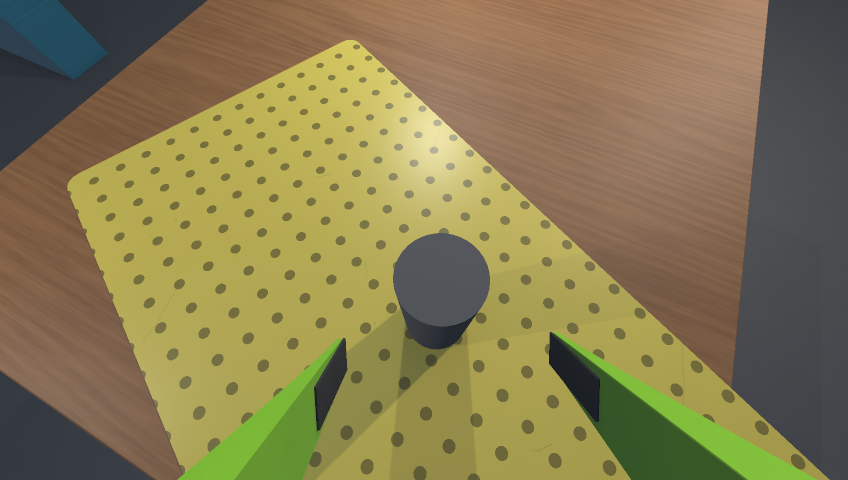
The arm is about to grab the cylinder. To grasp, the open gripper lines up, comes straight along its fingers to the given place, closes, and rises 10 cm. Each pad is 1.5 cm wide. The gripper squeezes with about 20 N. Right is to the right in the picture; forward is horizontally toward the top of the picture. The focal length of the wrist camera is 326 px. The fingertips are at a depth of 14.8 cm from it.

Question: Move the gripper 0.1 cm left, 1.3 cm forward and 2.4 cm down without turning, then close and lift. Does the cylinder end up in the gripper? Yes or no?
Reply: No
